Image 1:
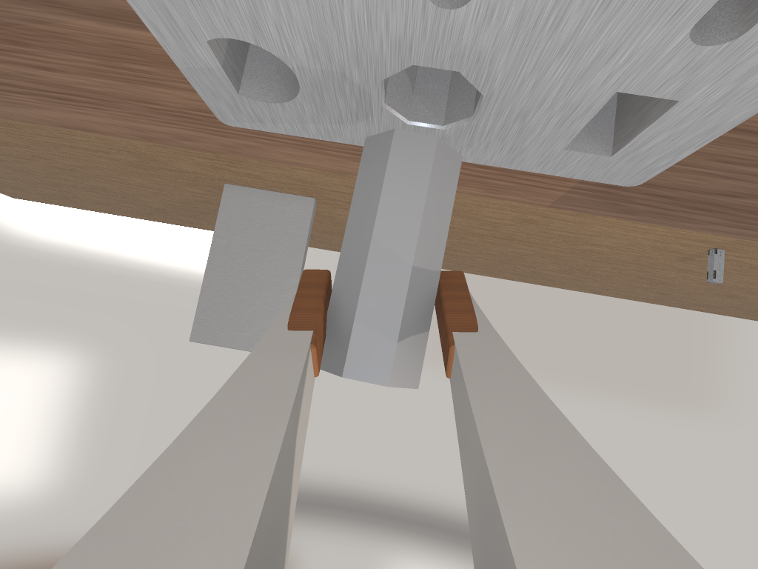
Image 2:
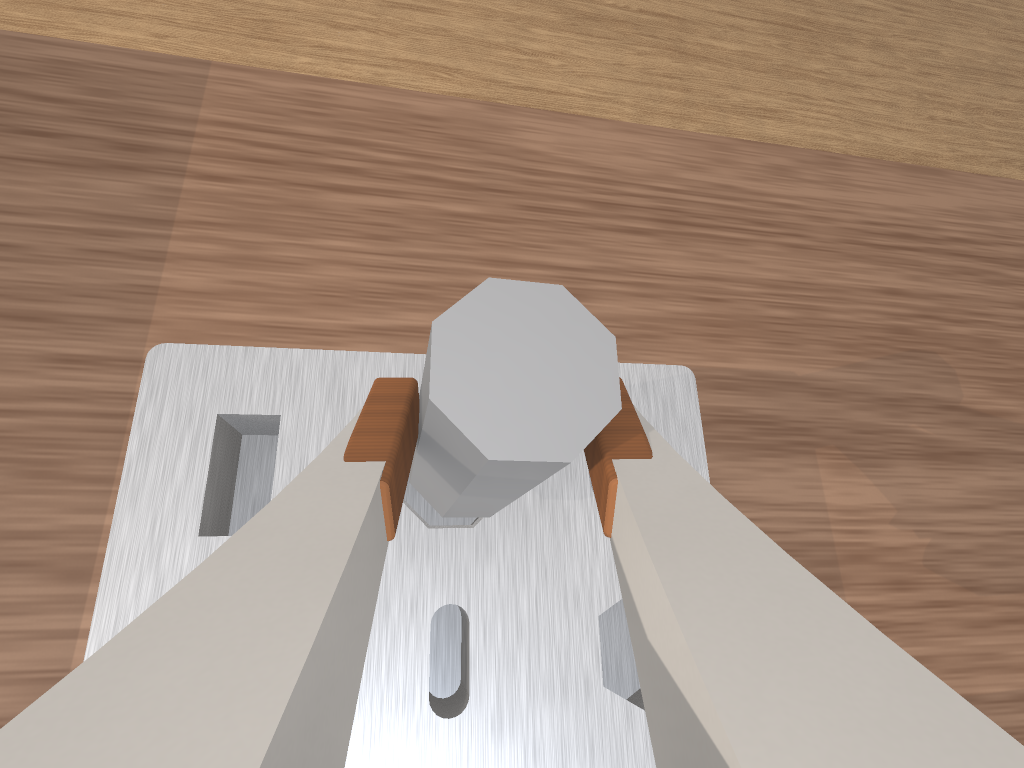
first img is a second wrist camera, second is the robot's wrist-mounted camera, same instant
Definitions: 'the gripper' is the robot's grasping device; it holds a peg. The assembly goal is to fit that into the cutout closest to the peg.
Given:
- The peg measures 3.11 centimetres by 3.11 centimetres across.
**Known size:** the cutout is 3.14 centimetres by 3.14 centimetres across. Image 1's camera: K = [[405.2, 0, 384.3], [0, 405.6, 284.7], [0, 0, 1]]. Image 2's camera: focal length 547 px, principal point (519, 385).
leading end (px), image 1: (412, 155)
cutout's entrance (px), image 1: (430, 101)
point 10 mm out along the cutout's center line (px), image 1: (425, 128)
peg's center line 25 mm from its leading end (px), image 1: (397, 228)
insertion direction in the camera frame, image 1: [0.16, -0.98, 0.13]
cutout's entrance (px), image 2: (451, 473)
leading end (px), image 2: (466, 461)
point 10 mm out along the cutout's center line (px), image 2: (454, 468)
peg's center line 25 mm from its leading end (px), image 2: (480, 439)
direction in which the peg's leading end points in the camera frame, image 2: [-0.22, 0.34, 0.91]
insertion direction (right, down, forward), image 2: [-0.19, 0.32, 0.93]
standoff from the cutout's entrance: 20.0 mm
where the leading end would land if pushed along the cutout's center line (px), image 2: (460, 473)
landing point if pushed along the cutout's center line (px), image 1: (421, 100)
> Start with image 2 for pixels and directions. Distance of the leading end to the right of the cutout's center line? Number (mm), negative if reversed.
2.8
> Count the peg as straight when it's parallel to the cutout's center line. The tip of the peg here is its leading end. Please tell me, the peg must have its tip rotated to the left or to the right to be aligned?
To the right.
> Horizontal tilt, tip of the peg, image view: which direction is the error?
Left
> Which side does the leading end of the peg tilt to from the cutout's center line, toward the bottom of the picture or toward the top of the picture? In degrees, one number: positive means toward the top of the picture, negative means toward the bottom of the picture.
-1
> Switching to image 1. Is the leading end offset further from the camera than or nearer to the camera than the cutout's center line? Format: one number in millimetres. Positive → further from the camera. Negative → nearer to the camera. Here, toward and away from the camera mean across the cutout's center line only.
0.1
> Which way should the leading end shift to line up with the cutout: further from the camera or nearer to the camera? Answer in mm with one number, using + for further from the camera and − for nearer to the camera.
-0.1
